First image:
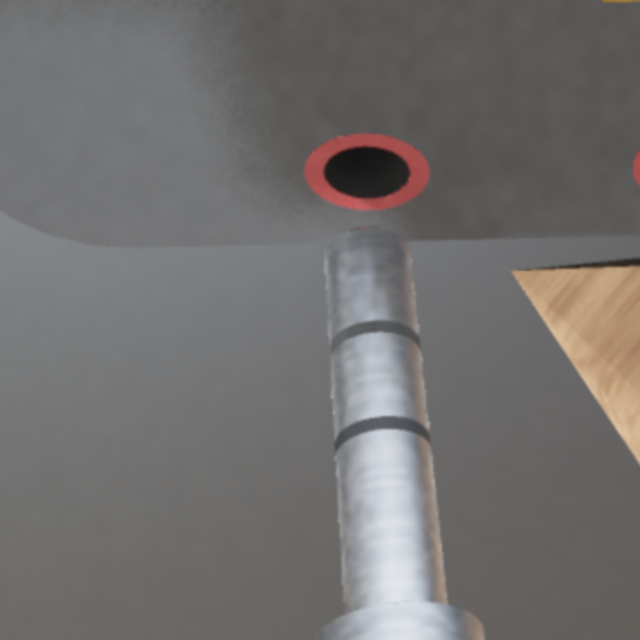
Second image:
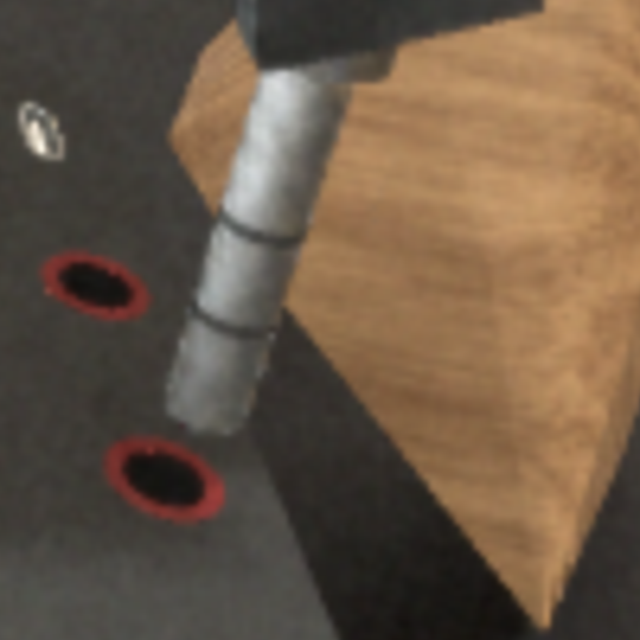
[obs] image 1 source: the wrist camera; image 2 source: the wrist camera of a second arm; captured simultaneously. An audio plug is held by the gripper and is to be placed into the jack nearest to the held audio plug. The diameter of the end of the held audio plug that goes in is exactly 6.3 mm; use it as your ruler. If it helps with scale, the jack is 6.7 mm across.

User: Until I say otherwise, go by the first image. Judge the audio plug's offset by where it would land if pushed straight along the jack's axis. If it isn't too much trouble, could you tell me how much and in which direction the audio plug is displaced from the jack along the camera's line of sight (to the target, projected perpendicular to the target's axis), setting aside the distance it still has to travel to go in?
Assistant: 1.0 mm away from the camera
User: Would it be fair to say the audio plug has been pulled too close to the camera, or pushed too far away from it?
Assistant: pushed
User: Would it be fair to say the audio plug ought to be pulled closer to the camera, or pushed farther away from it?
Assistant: pulled
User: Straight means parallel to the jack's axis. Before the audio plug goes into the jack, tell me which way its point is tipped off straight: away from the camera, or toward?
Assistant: Away
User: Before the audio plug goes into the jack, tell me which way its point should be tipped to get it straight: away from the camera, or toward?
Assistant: Toward
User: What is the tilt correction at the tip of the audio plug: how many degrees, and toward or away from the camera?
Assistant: 3° toward the camera
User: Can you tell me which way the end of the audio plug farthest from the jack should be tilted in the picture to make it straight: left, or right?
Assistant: Left
